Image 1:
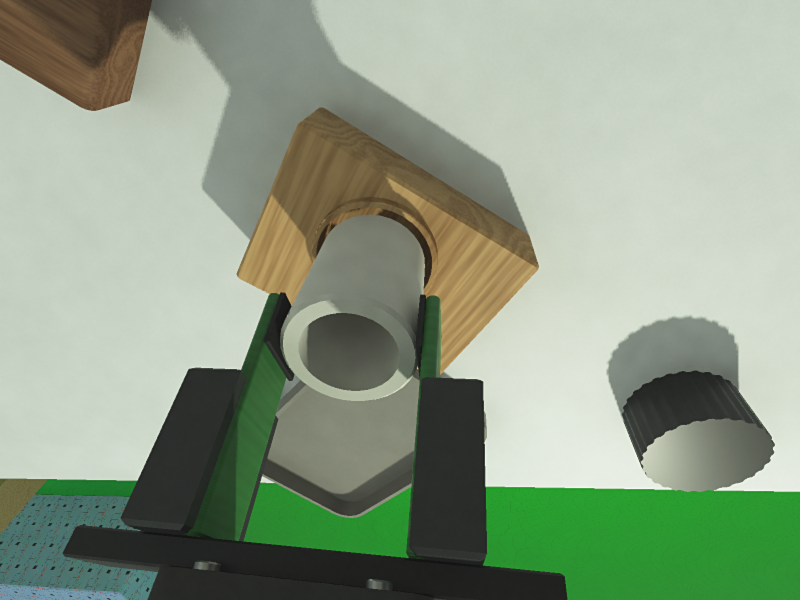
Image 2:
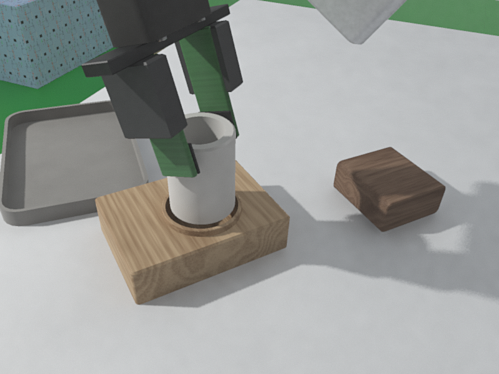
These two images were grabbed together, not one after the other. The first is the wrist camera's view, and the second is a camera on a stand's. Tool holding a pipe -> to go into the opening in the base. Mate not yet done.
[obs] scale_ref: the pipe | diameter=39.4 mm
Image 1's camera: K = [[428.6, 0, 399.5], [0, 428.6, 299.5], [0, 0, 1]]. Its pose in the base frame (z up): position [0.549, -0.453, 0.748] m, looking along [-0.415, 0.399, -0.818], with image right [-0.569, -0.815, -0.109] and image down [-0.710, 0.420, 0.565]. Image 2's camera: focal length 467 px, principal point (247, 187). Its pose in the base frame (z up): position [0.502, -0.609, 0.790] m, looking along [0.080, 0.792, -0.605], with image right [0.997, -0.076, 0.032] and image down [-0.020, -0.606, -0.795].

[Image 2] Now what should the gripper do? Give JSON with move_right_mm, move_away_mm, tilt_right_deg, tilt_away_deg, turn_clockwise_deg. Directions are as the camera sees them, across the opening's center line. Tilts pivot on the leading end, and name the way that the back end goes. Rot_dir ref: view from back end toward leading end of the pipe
{"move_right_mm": -0.5, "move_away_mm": 0.3, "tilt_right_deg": 1, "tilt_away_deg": 2, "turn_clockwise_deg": 0}
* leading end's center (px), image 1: (372, 263)
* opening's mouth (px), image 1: (373, 262)
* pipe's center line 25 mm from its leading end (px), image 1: (363, 300)
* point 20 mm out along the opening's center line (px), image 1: (364, 291)
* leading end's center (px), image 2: (202, 202)
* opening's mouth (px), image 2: (202, 204)
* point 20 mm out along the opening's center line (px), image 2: (201, 177)
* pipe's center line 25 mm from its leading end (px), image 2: (201, 169)
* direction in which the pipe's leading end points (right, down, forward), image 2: [-0.03, 0.77, 0.63]
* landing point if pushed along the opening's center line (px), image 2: (202, 204)
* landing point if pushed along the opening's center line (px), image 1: (373, 261)
